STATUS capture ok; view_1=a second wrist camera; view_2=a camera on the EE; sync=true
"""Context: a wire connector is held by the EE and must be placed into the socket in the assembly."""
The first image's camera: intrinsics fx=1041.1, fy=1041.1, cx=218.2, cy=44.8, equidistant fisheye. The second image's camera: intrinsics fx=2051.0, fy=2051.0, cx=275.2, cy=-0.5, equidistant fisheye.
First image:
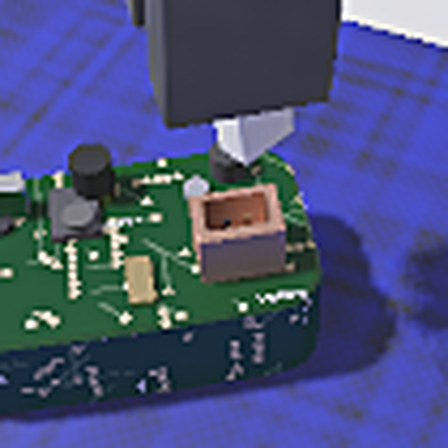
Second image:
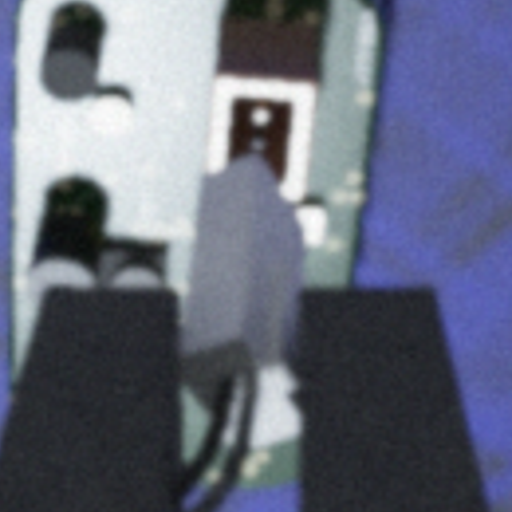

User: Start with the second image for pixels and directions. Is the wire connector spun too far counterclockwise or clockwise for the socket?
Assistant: Counterclockwise

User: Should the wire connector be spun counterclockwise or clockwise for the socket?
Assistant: Clockwise

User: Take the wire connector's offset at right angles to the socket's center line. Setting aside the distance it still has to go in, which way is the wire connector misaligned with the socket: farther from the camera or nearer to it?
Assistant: Nearer

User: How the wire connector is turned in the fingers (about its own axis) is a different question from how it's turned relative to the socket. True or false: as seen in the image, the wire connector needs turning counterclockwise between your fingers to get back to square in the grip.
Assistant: False

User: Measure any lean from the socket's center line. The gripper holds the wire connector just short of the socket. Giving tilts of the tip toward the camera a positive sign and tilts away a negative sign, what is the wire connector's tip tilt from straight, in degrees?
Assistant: +4°

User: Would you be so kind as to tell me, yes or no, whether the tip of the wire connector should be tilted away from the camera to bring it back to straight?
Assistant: Yes
